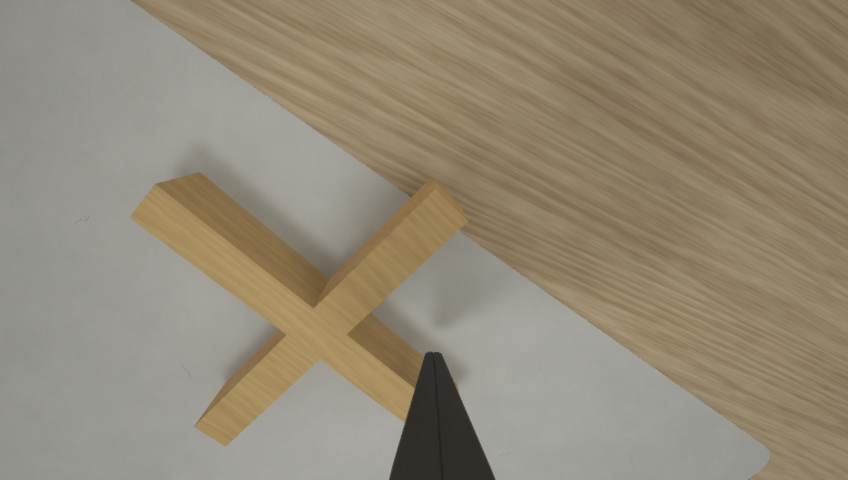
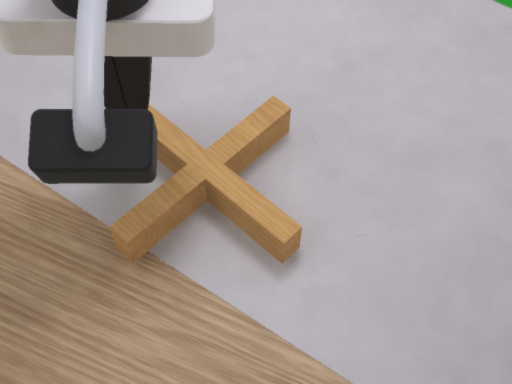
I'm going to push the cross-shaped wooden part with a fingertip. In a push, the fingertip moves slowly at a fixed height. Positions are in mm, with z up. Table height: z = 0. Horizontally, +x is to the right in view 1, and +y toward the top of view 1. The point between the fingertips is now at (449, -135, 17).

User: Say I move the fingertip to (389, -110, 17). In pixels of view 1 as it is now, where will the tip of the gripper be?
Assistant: (301, 310)

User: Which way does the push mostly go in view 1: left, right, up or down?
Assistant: left

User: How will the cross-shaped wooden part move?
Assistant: It slides along with almost no turn.
